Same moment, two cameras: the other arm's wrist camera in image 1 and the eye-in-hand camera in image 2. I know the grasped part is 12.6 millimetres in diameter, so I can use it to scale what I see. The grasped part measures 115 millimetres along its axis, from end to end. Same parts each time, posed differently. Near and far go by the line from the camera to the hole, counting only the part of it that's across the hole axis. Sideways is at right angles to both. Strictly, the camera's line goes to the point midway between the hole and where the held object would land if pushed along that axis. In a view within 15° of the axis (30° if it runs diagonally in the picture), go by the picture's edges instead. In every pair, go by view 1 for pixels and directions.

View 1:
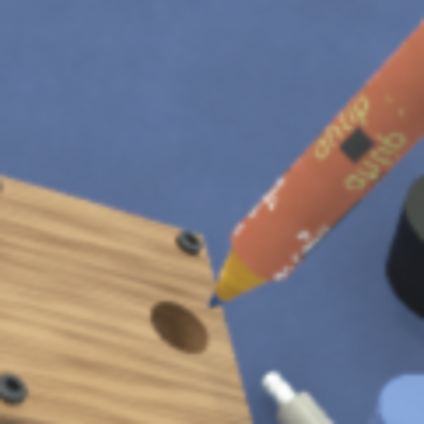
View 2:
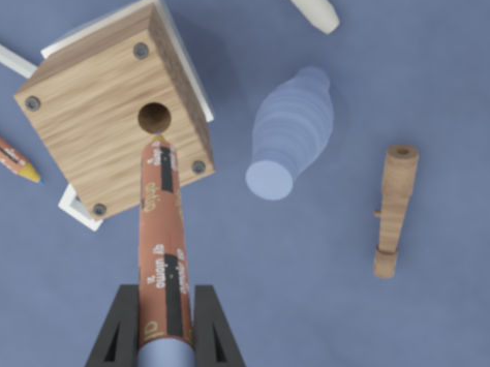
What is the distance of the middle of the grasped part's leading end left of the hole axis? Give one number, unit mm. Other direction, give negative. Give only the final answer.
-2.1
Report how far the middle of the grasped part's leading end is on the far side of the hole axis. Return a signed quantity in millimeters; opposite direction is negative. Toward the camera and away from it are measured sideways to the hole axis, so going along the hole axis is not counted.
-1.9
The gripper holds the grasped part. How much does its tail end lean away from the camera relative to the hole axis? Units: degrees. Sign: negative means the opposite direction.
-5.6
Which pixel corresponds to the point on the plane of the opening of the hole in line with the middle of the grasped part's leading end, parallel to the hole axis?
[184, 338]
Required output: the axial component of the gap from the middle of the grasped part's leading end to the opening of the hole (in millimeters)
9.8 mm

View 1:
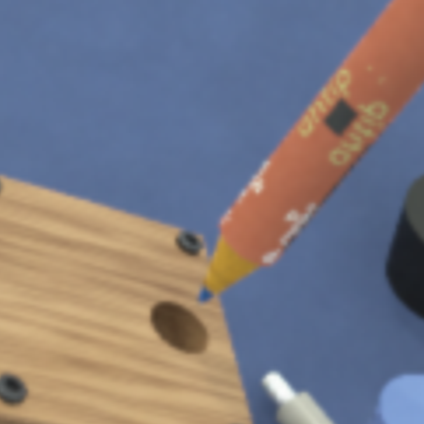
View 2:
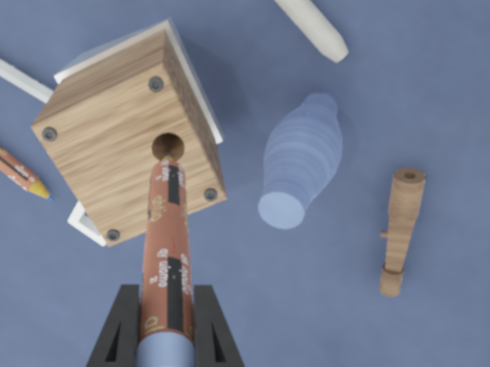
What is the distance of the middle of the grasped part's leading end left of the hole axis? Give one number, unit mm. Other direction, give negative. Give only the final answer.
0.0
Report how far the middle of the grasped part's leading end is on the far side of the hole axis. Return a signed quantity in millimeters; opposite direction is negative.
0.0
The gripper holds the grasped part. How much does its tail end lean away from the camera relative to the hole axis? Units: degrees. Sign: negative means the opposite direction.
0.0
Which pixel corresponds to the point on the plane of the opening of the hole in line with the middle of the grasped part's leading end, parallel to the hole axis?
[179, 327]
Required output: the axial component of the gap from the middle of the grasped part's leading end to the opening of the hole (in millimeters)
7.9 mm

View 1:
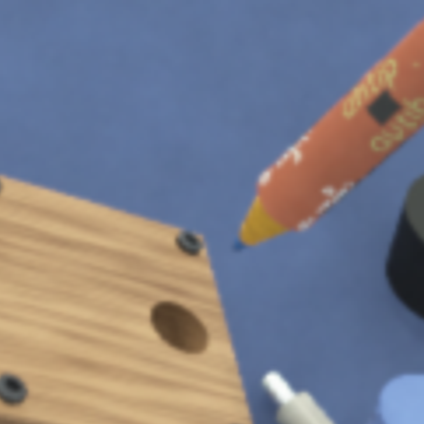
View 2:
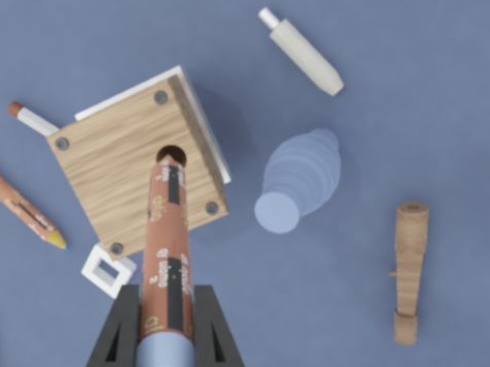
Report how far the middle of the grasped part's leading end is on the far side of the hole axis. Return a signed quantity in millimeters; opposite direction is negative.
5.2
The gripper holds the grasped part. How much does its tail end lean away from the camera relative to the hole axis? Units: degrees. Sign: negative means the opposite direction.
-12.0
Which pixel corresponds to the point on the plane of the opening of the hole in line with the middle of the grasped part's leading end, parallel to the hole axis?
[185, 312]
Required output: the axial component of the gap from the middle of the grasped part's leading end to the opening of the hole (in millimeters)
19.0 mm

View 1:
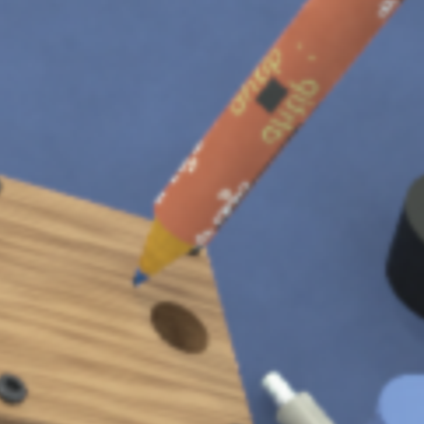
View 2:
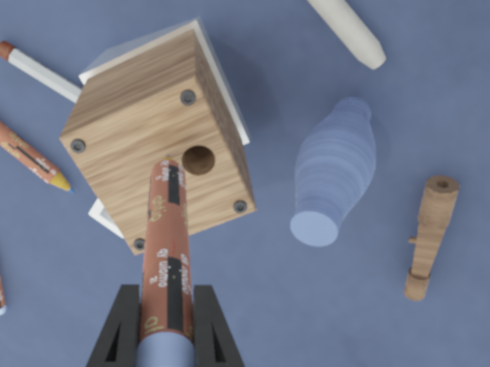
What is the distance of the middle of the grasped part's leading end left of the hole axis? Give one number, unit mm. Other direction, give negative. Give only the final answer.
12.1
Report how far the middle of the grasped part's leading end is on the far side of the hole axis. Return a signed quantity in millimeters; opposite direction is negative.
0.5
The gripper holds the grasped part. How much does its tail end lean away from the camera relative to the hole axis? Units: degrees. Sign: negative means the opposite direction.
3.7
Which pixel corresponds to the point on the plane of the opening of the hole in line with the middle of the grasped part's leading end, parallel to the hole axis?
[131, 288]
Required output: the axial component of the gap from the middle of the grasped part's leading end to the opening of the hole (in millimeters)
1.3 mm

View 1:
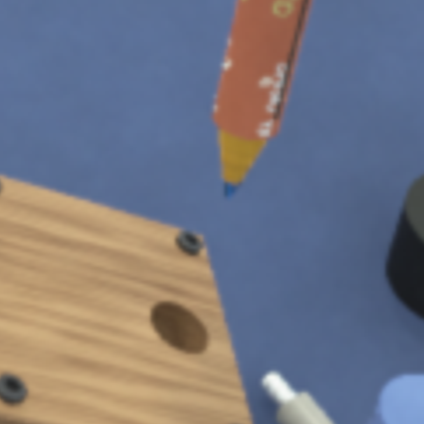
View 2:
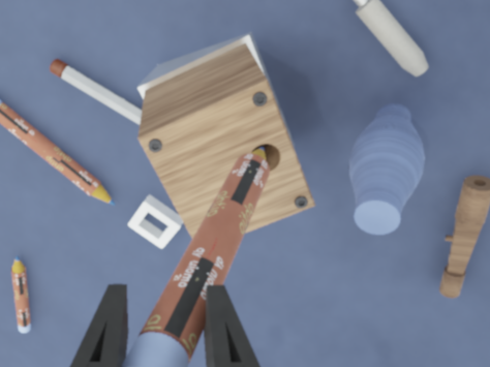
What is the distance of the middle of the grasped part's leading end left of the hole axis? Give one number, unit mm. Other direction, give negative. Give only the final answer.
8.2
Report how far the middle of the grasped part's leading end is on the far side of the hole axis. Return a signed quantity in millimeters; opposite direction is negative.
12.9
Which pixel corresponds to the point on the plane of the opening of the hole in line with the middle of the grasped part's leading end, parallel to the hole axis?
[169, 272]
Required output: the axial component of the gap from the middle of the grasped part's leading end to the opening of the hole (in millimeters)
22.7 mm

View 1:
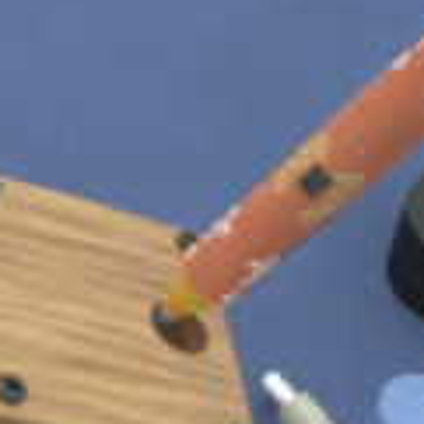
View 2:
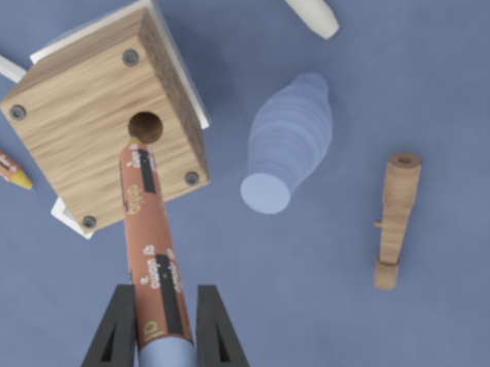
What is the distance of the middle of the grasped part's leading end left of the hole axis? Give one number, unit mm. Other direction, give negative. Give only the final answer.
4.1
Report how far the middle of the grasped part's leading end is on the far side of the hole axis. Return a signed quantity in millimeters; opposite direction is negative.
-4.1
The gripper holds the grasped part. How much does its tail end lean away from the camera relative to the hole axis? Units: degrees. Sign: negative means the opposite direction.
-4.0
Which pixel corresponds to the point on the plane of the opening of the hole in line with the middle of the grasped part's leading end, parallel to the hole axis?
[155, 324]
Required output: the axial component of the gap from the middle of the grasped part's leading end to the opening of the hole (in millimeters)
0.3 mm
